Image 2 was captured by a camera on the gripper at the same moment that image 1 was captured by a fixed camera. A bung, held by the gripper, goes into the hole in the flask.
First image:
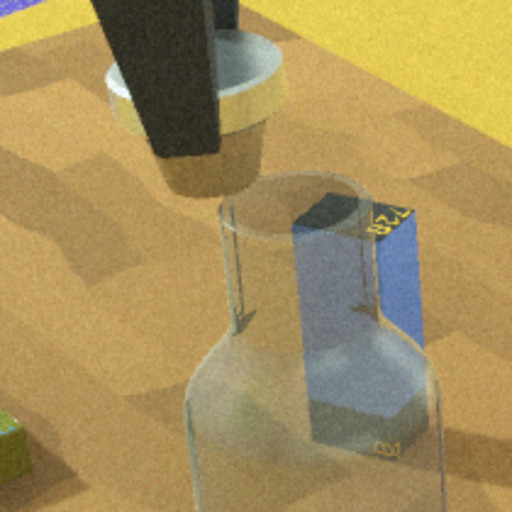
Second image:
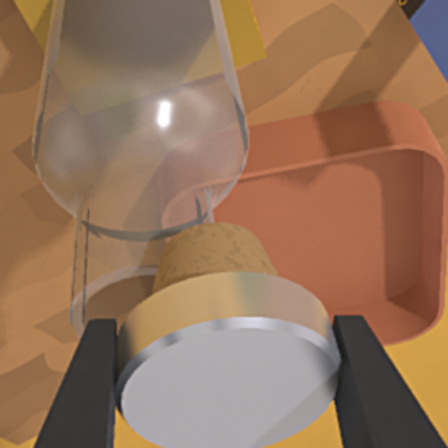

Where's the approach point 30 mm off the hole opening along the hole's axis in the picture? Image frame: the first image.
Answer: (281, 63)

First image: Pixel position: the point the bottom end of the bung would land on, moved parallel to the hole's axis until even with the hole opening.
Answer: (213, 179)

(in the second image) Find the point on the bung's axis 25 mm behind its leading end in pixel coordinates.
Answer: (230, 395)

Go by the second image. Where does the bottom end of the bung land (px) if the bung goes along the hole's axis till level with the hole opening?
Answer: (211, 255)

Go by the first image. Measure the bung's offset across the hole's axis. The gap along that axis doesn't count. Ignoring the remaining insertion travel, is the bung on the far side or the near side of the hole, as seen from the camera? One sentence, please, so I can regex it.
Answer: It is on the far side.

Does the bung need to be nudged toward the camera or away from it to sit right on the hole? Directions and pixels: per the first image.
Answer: Toward it

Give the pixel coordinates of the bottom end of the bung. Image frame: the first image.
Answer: (213, 177)

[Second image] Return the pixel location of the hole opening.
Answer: (148, 315)

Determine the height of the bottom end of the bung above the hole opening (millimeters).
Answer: 1 mm

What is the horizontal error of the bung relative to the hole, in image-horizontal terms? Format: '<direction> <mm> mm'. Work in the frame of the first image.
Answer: left 15 mm

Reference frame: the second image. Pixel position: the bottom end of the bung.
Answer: (212, 258)

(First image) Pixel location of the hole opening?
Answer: (295, 203)
